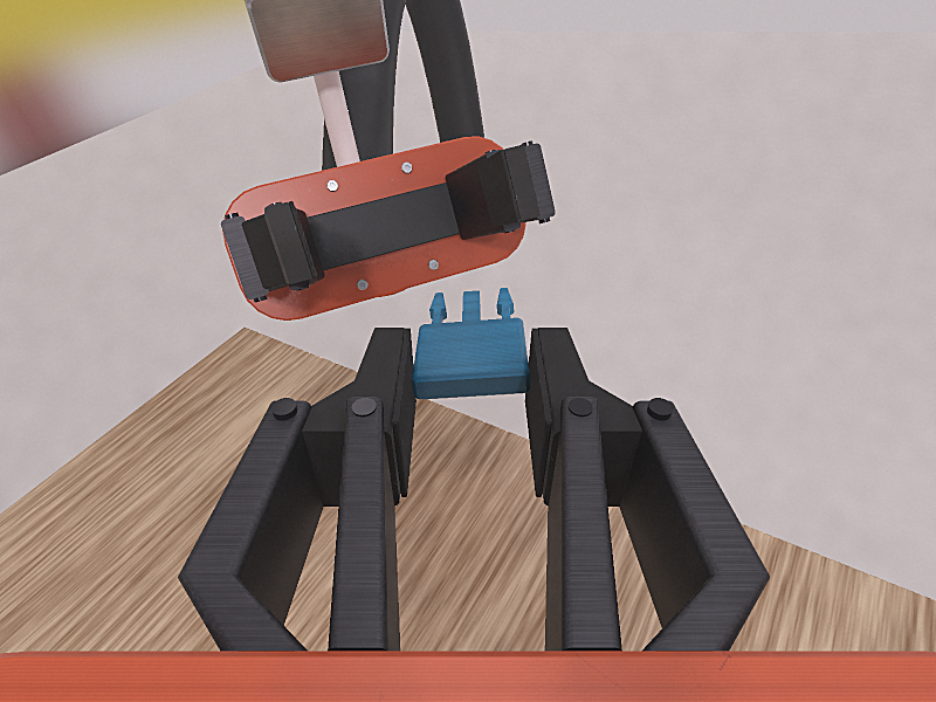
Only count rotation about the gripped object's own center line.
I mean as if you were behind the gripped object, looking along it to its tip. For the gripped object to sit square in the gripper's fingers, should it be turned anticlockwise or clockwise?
Clockwise
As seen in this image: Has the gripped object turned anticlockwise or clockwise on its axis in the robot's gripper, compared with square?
Anticlockwise
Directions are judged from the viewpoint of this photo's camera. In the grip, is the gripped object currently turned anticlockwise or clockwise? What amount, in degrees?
5.3° anticlockwise
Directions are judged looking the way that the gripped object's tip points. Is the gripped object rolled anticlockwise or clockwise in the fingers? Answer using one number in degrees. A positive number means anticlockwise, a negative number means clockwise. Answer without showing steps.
5.3
